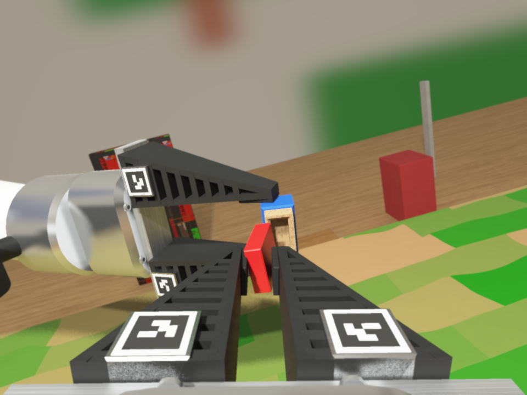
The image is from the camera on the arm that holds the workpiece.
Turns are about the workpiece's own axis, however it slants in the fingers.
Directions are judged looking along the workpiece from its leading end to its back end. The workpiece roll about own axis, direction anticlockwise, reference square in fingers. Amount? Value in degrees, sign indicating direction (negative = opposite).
-12
